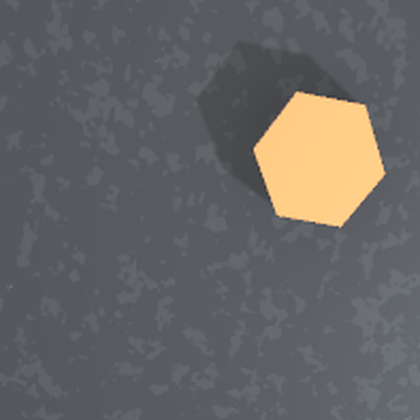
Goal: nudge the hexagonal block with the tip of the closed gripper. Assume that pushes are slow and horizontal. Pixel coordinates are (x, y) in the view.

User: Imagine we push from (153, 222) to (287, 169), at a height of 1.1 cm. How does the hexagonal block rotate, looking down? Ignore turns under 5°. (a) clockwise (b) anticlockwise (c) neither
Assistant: c

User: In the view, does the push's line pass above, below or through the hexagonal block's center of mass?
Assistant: Through it

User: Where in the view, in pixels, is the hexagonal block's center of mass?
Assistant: (318, 159)

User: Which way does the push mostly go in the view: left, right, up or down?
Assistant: right
